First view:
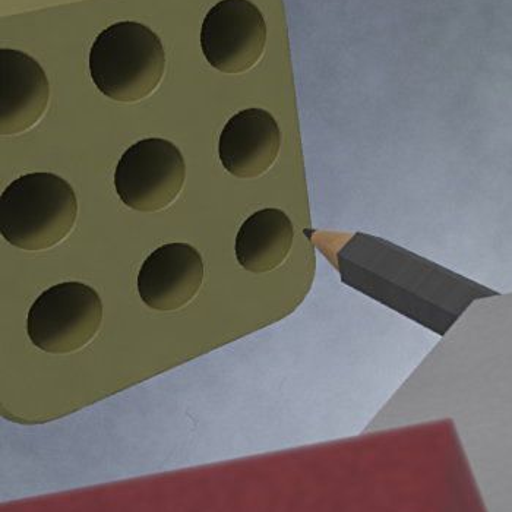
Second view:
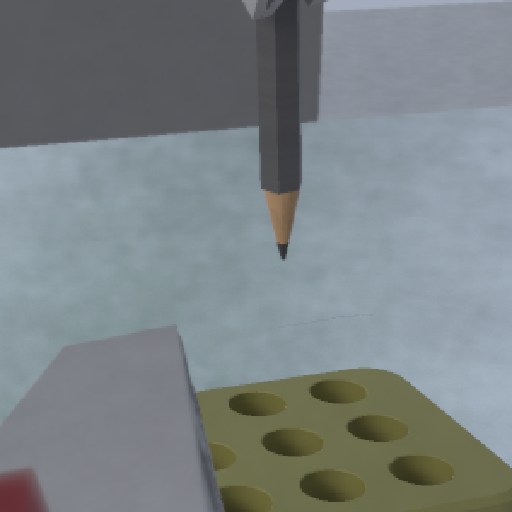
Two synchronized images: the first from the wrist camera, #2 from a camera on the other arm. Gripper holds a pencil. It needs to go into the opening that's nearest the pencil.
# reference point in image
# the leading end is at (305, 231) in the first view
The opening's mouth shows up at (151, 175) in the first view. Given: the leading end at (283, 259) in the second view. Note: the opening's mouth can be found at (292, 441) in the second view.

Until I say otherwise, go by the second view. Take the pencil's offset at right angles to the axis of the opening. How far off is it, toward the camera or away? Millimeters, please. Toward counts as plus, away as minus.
-1.8 mm

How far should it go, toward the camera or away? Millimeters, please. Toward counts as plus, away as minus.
+1.8 mm

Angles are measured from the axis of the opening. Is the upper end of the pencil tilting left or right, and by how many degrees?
Left, 3 degrees

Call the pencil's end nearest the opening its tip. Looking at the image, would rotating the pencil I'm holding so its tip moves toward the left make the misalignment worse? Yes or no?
No

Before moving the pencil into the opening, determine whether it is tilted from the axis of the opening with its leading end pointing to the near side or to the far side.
Far side

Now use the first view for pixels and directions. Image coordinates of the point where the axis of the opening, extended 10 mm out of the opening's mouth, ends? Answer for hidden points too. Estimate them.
(181, 191)

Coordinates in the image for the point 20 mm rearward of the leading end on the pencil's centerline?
(370, 264)

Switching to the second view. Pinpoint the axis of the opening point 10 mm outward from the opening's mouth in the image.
(294, 402)

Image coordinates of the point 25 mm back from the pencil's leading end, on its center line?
(280, 151)

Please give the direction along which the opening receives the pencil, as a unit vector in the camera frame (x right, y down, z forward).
[0.00, 0.91, 0.41]

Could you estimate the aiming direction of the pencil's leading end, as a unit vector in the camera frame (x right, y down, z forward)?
[0.06, 0.85, 0.53]

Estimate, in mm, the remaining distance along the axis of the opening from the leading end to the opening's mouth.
43.3 mm

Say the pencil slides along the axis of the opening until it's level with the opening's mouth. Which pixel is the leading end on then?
(277, 437)

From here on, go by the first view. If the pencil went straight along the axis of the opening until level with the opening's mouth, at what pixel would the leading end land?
(164, 158)

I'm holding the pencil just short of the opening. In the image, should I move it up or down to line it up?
down

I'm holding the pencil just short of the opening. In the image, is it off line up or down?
up
